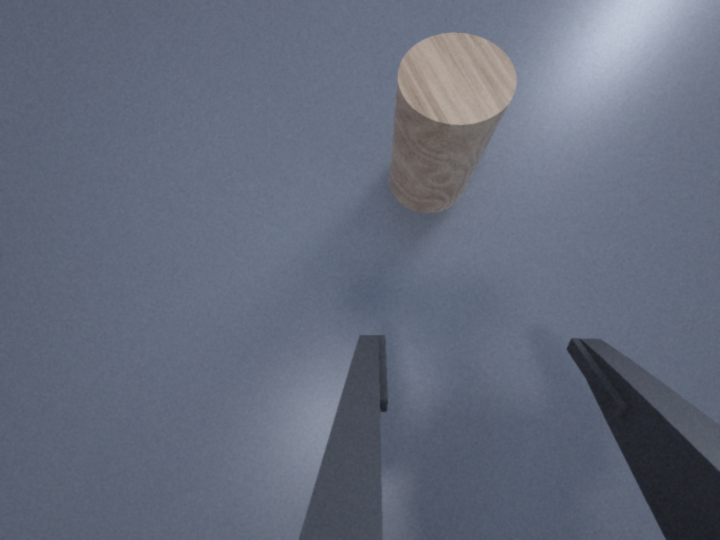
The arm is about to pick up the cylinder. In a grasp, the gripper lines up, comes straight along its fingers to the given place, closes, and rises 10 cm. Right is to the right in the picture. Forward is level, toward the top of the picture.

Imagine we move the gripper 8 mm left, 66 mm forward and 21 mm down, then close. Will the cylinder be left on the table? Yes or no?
Yes

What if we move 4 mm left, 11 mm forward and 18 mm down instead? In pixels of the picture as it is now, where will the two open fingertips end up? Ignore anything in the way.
[374, 314] and [527, 317]

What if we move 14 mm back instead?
[386, 381] and [575, 386]

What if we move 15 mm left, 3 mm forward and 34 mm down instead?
[349, 338] and [487, 340]

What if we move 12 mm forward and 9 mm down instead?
[383, 309] and [548, 311]
